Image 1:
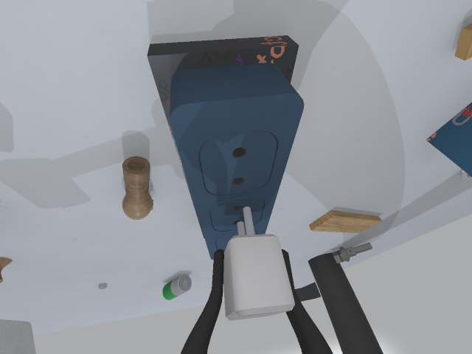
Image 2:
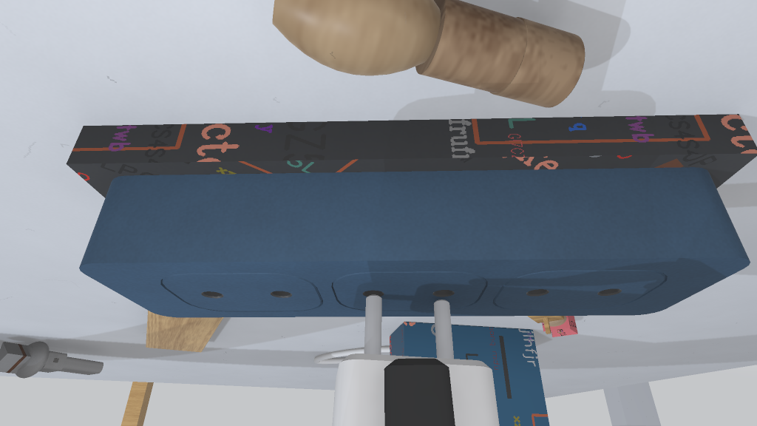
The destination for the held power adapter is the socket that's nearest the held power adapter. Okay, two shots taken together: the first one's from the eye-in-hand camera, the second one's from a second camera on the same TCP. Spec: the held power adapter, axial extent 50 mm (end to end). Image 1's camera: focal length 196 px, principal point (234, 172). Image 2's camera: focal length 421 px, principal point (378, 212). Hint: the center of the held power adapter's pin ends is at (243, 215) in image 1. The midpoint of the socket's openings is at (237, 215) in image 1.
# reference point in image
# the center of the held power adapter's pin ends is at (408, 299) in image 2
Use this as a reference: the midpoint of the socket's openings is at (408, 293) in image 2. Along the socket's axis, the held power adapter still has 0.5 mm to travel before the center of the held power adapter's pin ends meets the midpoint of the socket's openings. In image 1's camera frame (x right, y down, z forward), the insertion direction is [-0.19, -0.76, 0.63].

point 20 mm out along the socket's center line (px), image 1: (244, 248)

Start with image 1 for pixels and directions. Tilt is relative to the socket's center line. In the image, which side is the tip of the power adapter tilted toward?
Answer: Right

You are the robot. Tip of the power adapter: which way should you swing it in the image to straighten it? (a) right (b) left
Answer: b
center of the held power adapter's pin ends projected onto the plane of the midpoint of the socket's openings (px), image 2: (407, 297)

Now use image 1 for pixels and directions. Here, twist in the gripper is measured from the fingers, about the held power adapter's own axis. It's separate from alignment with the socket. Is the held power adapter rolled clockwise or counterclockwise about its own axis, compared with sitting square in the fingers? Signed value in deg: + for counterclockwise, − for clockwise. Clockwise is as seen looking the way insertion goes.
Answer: -10
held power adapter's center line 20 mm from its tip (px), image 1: (247, 248)

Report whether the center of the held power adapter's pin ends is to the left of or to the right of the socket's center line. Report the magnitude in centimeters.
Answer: 0.34 cm right

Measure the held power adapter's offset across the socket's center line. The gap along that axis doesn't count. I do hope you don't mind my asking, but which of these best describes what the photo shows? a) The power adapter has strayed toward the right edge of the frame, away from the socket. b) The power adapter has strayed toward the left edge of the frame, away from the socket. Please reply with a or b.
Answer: a
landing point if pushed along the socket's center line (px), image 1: (242, 214)
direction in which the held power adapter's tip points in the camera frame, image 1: [-0.10, -0.77, 0.63]
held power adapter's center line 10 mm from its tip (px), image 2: (408, 335)

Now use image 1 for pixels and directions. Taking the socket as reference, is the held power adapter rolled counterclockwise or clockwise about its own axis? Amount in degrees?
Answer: 9° clockwise

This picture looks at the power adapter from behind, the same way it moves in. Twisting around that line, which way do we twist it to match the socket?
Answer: Counterclockwise.

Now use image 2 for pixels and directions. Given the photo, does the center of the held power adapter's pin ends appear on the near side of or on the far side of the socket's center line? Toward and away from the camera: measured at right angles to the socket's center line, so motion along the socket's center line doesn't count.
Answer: far side

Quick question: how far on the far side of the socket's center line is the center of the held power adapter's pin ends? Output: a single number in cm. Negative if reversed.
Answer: 0.34

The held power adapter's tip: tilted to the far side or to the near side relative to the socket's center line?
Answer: far side

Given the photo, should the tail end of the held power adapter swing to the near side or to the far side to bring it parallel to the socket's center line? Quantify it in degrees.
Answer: 5° to the far side
